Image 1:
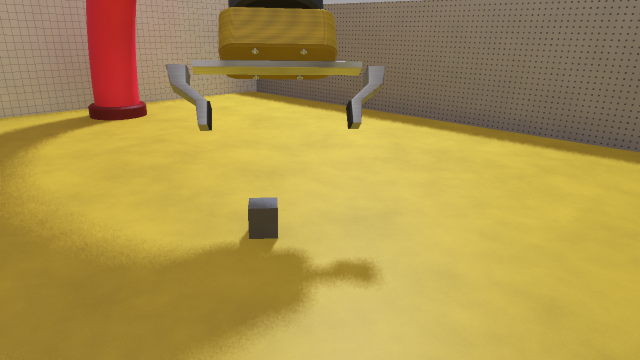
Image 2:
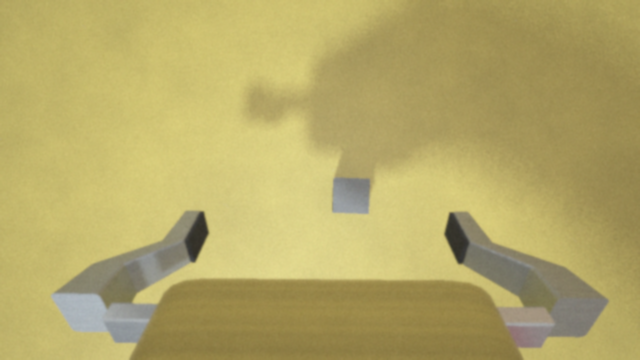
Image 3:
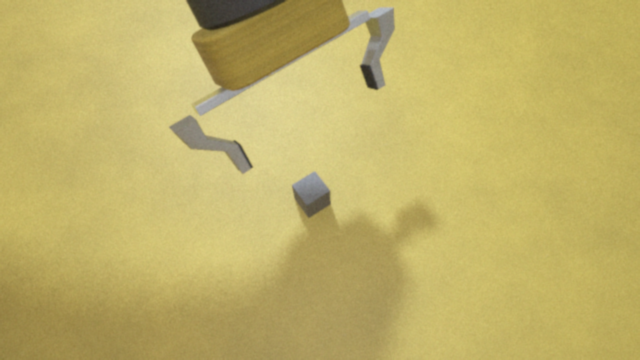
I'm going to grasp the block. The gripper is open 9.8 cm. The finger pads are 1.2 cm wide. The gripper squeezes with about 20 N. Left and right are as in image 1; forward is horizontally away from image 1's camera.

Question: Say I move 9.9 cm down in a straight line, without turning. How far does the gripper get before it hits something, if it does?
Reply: About 7.3 cm
